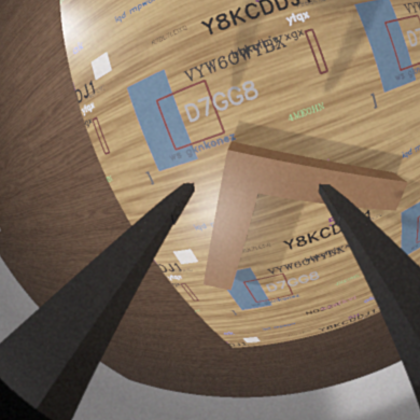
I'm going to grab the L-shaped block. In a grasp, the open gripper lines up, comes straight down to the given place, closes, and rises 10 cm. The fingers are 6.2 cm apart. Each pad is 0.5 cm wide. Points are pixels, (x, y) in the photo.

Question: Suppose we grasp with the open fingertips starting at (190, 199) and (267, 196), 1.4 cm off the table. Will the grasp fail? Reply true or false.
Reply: false
